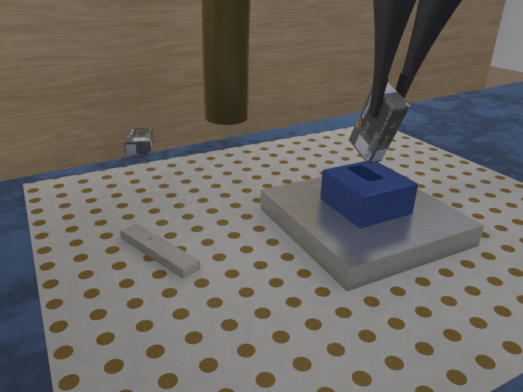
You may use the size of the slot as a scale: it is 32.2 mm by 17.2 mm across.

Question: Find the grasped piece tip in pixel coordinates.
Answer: (364, 149)
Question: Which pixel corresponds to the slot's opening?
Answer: (364, 172)
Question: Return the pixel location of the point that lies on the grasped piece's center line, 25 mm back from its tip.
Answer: (376, 126)
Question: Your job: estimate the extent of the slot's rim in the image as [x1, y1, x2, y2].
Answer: [345, 164, 385, 181]
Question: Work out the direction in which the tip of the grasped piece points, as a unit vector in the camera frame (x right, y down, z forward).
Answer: [-0.19, 0.67, 0.72]
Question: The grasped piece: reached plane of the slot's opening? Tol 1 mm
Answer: No
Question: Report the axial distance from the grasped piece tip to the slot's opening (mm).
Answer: 21
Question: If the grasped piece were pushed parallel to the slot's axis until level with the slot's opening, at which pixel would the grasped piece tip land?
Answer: (362, 173)
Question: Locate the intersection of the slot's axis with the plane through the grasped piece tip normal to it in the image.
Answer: (367, 149)
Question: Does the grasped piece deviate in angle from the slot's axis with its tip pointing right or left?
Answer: Left
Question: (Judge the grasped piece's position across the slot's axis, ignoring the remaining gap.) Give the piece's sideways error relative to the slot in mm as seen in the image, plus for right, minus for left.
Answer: -2 mm
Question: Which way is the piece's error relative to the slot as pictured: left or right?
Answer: Left
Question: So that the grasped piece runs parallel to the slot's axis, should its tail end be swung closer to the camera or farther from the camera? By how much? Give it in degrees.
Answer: 17° farther
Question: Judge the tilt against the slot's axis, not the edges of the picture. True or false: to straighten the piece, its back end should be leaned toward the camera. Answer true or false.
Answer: false
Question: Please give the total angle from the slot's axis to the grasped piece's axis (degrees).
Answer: 22
